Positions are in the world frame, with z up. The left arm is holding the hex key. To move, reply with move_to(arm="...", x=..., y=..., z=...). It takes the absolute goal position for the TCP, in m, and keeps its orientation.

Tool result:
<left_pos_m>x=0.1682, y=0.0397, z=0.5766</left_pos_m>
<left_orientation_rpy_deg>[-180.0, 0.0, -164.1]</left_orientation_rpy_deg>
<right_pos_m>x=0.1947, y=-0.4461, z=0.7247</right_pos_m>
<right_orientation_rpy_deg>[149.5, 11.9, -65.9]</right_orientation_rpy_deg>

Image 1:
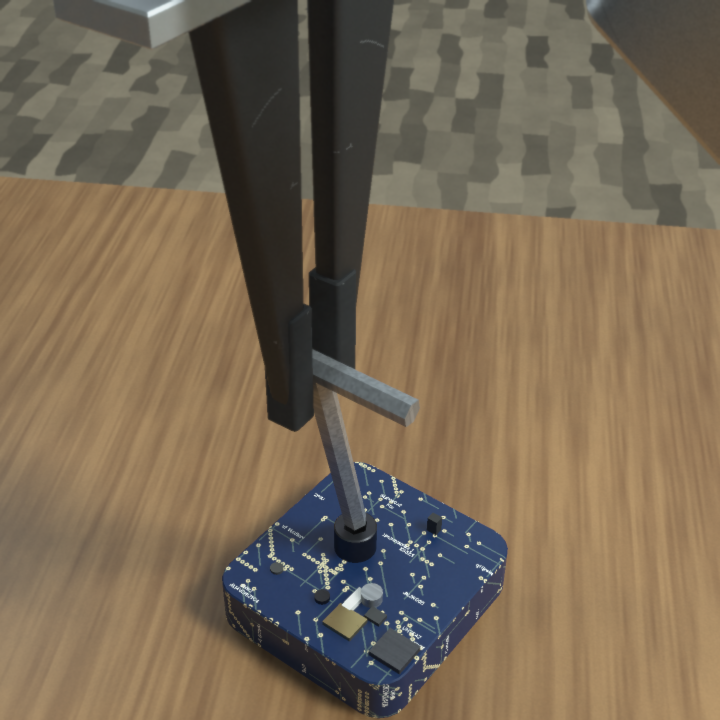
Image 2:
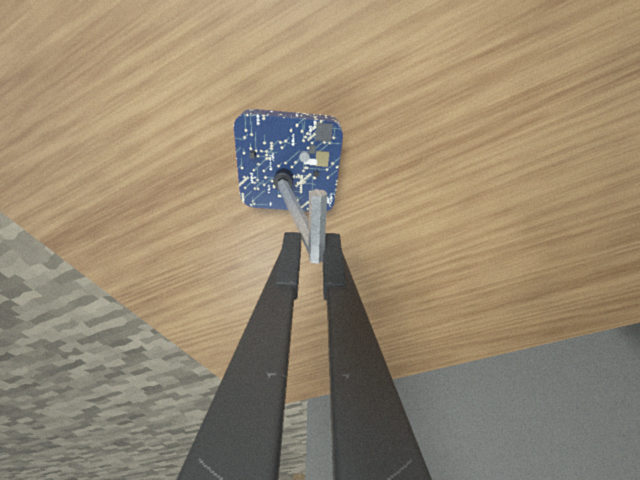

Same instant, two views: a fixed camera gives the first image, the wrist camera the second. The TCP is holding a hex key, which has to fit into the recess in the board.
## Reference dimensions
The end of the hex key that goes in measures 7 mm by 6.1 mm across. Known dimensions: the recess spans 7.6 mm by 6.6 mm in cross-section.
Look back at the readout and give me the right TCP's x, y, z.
x=0.1947, y=-0.4461, z=0.7247

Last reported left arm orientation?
[-180.0, 0.0, -164.1]

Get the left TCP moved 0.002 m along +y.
move_to(arm="left", x=0.1682, y=0.0417, z=0.5766)
